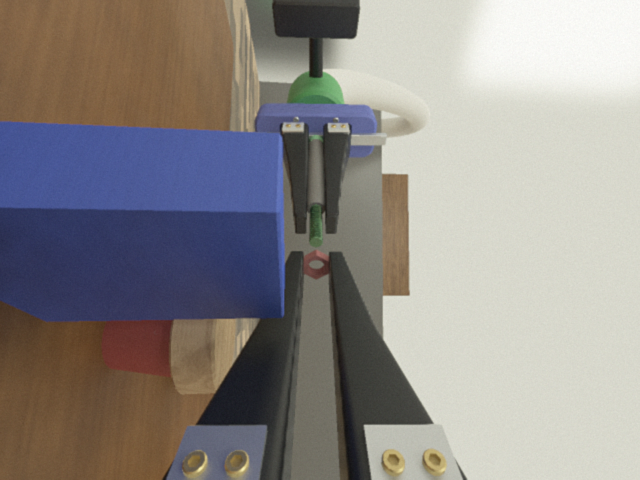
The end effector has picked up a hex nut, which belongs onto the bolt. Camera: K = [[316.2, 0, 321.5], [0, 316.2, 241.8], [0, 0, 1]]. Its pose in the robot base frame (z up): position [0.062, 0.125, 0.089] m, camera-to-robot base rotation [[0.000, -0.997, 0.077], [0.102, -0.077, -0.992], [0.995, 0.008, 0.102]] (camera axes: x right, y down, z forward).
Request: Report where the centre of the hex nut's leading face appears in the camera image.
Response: (316, 261)
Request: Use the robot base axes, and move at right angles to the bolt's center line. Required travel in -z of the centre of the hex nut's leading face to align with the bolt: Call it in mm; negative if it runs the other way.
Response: 0.3
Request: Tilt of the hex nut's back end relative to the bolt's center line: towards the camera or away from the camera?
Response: Towards
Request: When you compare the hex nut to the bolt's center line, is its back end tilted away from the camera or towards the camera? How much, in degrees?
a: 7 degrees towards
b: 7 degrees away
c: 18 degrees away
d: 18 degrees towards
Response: d
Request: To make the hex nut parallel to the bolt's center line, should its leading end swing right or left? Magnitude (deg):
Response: 0 degrees
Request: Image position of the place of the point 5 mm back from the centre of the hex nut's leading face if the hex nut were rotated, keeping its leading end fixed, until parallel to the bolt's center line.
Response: (316, 268)
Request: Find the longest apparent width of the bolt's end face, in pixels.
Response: 13
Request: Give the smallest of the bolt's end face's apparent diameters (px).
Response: 10
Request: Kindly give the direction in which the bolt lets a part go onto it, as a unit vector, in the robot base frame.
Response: [0.73, -0.68, 0.05]
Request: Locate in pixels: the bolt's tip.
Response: (316, 242)
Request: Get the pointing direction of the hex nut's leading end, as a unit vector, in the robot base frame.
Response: [0.49, -0.87, 0.08]
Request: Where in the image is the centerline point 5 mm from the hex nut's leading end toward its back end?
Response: (316, 266)
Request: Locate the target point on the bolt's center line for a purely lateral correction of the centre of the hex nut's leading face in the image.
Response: (316, 258)
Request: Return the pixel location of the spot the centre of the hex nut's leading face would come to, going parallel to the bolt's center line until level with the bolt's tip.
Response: (316, 245)
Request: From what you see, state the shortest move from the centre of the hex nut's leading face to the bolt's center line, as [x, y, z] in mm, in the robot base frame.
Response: [1.4, 1.5, -0.3]
